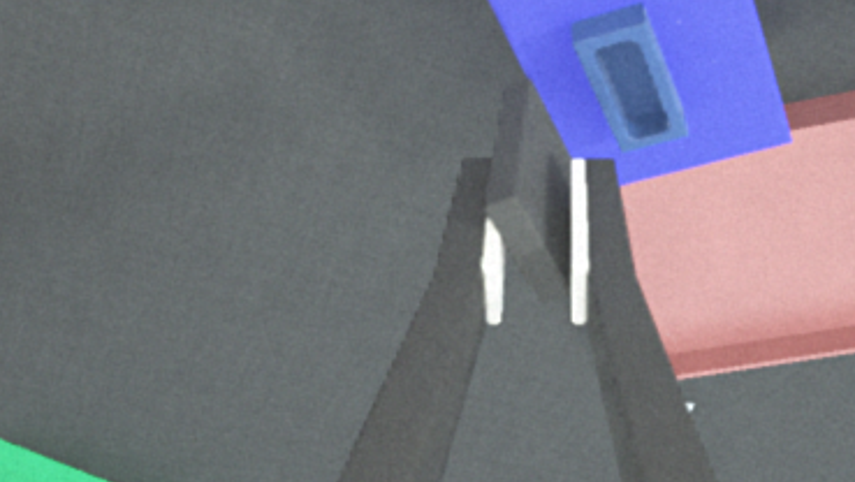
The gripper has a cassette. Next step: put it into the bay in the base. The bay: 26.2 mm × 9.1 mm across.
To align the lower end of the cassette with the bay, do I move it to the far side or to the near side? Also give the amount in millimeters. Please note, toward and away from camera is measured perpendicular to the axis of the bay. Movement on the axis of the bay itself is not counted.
Near side, 5.1 mm
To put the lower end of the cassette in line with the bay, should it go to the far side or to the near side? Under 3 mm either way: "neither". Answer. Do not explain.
Near side
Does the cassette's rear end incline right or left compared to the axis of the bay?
Left
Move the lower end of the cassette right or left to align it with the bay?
Right
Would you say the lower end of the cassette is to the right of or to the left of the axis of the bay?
Left
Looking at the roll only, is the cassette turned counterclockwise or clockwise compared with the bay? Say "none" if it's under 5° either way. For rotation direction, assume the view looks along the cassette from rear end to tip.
none
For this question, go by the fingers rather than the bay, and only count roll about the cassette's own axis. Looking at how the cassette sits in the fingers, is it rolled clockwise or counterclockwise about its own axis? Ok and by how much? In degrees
Counterclockwise, 23°
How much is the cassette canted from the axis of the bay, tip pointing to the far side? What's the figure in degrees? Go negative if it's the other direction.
7
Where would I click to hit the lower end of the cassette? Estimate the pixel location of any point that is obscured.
(540, 125)
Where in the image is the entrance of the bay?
(633, 93)
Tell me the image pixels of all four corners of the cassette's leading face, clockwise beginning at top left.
(506, 86), (529, 79), (572, 161), (550, 168)
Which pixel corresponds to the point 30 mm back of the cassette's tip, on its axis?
(530, 231)
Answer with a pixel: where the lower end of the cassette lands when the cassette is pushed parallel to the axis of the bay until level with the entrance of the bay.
(540, 116)
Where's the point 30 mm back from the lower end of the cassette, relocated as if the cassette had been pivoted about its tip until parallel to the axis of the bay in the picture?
(538, 246)
